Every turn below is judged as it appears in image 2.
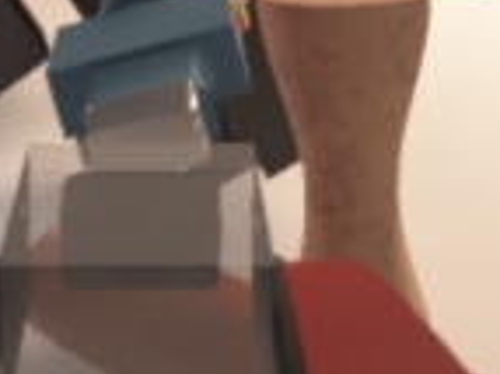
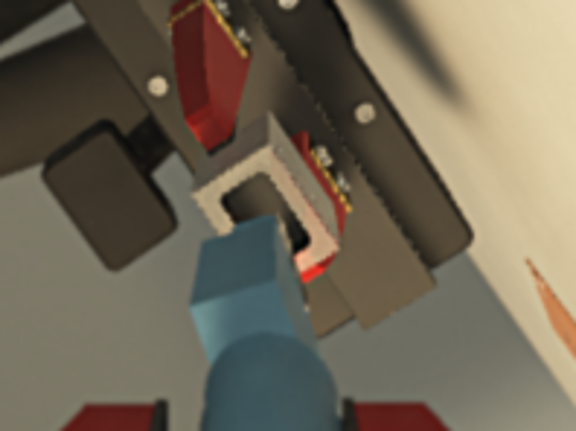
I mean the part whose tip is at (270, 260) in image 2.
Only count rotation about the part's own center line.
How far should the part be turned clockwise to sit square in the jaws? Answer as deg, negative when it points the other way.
+17.9

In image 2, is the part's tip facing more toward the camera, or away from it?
away
